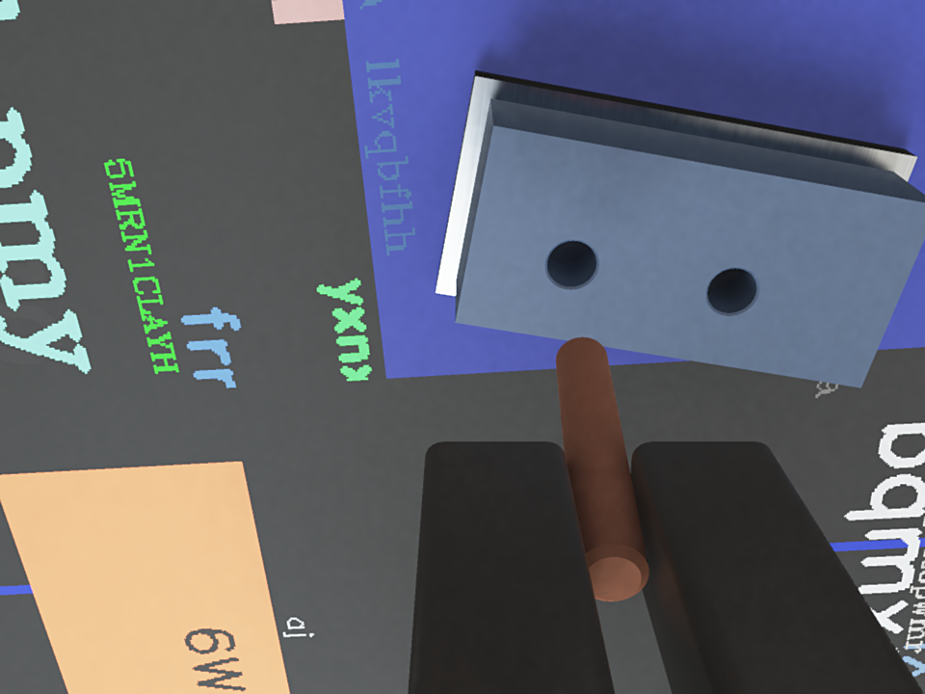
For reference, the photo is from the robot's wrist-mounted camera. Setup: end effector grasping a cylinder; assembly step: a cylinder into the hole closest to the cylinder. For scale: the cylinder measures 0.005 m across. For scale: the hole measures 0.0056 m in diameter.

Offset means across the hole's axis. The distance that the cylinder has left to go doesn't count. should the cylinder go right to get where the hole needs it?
yes

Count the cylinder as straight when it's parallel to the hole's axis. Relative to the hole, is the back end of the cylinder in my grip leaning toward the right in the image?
No

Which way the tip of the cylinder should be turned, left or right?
It should be turned to the left.

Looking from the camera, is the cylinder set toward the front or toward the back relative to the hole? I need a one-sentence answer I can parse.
It is set toward the back.
